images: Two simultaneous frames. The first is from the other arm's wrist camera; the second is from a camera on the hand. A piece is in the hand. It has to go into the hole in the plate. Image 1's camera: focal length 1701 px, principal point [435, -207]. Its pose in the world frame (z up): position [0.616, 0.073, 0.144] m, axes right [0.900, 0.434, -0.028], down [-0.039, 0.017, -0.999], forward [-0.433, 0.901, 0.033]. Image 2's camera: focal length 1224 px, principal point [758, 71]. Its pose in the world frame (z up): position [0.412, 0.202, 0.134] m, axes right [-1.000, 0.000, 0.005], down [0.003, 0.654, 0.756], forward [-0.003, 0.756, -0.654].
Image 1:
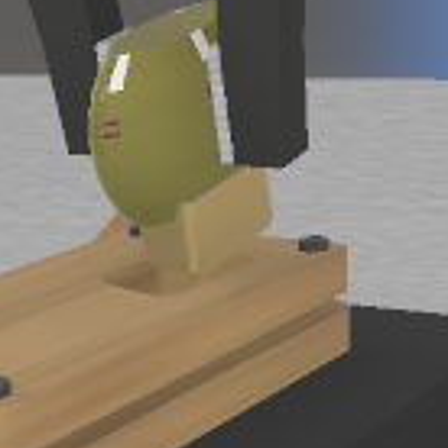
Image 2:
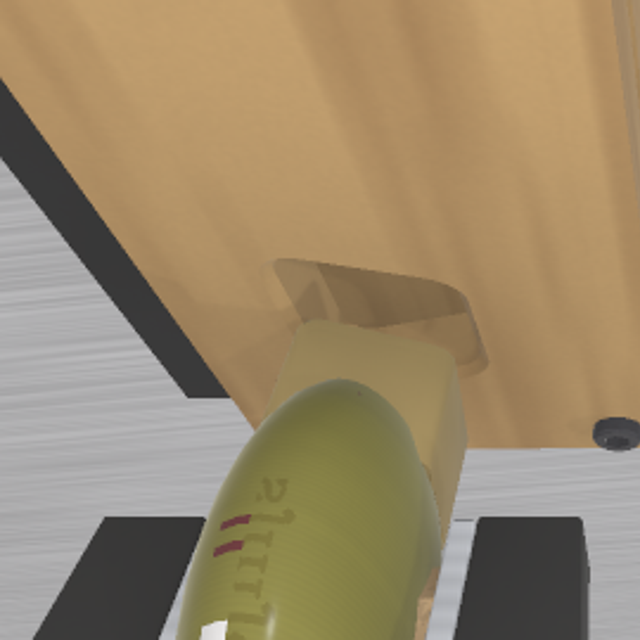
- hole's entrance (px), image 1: [171, 271]
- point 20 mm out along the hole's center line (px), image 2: [341, 531]
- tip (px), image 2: [390, 393]
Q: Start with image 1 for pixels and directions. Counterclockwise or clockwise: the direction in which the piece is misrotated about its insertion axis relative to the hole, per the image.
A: clockwise
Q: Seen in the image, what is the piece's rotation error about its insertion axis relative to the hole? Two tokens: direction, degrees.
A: clockwise 2.4
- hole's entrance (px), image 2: [384, 331]
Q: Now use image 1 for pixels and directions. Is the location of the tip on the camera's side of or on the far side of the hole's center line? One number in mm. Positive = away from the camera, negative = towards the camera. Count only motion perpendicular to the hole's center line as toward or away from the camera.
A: 6
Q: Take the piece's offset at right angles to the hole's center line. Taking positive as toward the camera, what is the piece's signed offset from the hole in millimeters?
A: -6 mm
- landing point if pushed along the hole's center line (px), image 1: [203, 260]
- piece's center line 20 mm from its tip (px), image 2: [338, 572]
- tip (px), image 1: [203, 245]
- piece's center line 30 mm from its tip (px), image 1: [179, 80]
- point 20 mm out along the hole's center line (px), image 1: [168, 152]
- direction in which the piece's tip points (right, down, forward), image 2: [0.00, -0.60, 0.80]
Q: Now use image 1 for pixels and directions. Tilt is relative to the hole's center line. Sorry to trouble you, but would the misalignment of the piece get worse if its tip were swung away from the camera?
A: Yes
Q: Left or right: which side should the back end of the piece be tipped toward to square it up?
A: Right
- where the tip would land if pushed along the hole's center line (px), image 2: [395, 371]
